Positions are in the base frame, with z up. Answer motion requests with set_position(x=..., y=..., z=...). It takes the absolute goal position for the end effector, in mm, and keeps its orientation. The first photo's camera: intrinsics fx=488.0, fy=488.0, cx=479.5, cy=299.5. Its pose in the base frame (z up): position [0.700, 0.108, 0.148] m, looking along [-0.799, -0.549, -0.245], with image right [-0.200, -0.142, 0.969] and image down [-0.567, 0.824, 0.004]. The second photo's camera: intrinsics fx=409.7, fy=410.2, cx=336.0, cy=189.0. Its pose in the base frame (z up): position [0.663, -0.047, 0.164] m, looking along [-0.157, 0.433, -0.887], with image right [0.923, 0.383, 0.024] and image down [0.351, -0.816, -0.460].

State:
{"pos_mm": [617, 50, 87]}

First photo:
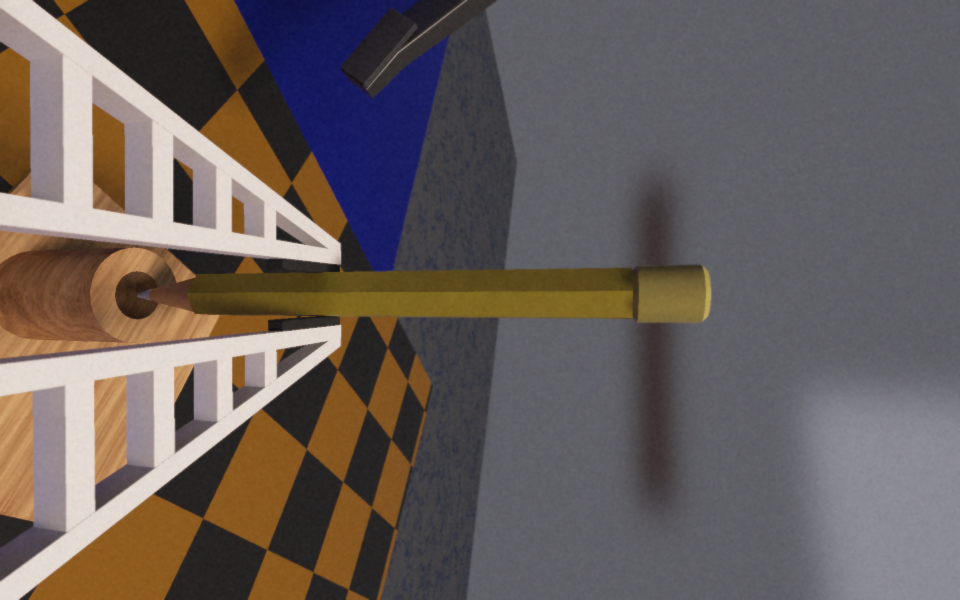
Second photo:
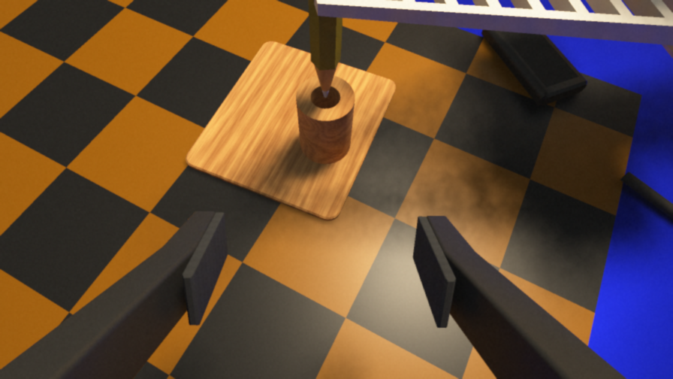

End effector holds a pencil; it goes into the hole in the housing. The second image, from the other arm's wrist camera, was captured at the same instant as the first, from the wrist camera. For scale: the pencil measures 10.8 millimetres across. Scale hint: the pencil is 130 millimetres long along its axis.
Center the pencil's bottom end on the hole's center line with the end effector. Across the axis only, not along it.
set_position(x=617, y=50, z=87)
